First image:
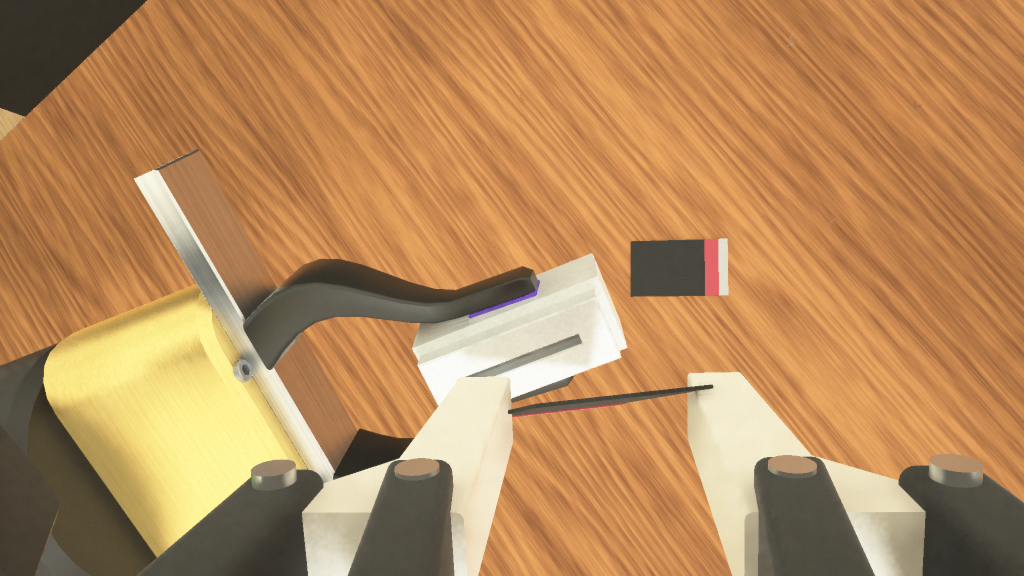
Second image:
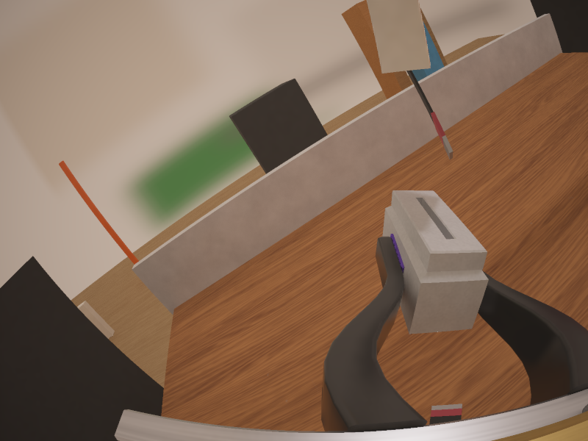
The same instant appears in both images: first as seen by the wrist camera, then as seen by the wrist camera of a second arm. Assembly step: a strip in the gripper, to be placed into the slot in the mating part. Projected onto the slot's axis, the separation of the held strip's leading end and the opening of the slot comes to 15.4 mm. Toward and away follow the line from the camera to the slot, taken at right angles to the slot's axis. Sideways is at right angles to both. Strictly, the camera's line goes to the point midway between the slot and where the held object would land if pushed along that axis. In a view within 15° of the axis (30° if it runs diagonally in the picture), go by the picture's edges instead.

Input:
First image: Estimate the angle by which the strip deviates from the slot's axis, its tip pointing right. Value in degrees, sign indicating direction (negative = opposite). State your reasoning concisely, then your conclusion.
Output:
Tip at (541, 411)
30 mm back along its center line: (595, 401)
If it were straight, that would be at (543, 510)
The difference has a component of 50.6 px right
At about 6.71 px/mm, that's 50.6 / 6.71 = 7.5 mm
Its back end leans asin(7.5 / 30) = 14° that way, so its tip points left
=> -14

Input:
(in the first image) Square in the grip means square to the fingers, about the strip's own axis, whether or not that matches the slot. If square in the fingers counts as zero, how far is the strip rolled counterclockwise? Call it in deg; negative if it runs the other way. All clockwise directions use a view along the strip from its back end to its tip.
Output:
+6

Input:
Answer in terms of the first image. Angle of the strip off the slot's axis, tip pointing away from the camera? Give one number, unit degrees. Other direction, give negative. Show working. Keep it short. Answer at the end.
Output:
Tip at (541, 411)
30 mm back along its center line: (595, 401)
If it were straight, that would be at (543, 510)
The difference has a component of 89.4 px towards the camera
At about 5.78 px/mm, that's 89.4 / 5.78 = 15.5 mm
Its back end leans asin(15.5 / 30) = 31° that way, so its tip points away from the camera
=> +31

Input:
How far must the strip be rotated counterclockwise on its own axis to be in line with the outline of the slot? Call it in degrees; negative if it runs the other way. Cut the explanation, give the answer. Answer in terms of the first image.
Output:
+20

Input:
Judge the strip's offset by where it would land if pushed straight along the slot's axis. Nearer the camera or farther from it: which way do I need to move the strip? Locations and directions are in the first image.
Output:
Nearer the camera.
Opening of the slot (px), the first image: (518, 362)
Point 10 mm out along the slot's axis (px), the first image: (518, 385)
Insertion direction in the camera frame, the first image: [0.02, -0.36, 0.93]
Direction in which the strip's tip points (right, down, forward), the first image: [-0.23, 0.19, 0.95]
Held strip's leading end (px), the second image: (451, 156)
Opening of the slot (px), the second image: (433, 214)
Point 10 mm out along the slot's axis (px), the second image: (438, 178)
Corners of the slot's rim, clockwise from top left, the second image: (415, 196), (422, 196), (455, 238), (446, 238)
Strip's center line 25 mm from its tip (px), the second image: (410, 73)
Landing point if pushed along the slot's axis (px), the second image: (443, 210)
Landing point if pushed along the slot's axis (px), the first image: (540, 374)

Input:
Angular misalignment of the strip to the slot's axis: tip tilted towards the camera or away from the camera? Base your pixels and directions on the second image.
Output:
Towards

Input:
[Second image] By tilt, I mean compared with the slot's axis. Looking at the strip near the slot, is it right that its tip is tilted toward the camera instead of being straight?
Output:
Yes
